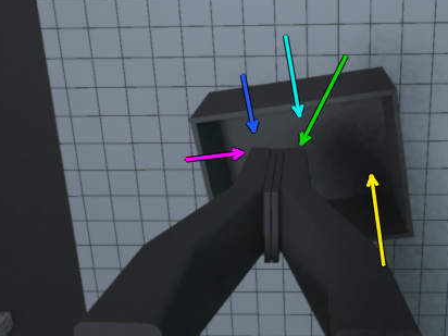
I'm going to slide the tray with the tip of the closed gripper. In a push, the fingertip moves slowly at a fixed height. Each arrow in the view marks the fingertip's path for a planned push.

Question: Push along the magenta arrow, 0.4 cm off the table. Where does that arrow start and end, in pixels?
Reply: From (186, 159) to (242, 152)

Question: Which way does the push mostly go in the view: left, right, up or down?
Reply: right

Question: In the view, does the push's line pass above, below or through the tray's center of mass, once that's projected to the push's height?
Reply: Through it

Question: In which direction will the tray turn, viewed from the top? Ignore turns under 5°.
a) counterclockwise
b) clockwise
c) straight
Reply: c
